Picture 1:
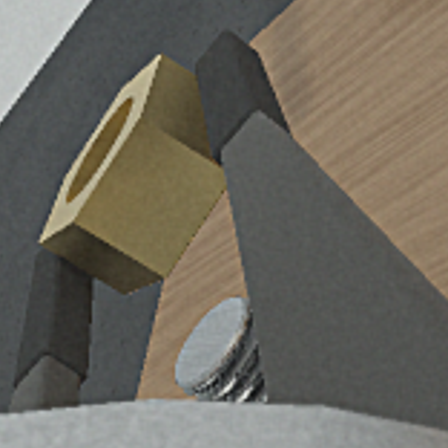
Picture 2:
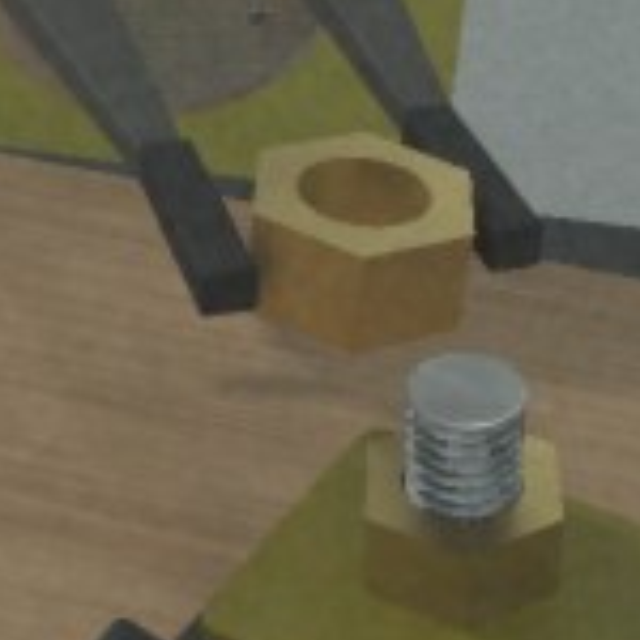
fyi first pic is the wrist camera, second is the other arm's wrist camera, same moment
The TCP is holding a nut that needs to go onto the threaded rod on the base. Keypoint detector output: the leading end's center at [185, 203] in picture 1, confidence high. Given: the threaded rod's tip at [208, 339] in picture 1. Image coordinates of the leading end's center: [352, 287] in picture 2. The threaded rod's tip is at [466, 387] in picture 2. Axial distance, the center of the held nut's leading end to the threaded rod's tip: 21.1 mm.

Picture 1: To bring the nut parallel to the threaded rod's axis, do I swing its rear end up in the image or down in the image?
up
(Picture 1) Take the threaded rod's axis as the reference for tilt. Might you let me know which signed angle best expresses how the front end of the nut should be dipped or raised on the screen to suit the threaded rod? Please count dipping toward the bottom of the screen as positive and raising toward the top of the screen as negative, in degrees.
+7°
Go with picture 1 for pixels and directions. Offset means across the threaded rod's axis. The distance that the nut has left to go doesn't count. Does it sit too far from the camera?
No.
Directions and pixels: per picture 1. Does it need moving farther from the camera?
Yes.
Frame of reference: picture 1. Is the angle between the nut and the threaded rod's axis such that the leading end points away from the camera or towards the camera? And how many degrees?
towards, 2°
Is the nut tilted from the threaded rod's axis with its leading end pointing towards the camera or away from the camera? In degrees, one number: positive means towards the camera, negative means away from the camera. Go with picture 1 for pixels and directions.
2
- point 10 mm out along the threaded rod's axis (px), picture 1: [165, 306]
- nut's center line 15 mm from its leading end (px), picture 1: [109, 155]
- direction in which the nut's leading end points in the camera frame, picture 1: [0.84, 0.52, 0.17]
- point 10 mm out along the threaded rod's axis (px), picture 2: [468, 337]
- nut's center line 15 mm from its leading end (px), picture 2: [363, 203]
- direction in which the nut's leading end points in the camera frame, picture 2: [-0.12, 0.83, 0.54]
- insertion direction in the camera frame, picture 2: [-0.01, 0.81, 0.59]
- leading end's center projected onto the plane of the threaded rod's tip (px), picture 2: [352, 395]
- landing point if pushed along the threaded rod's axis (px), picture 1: [279, 279]
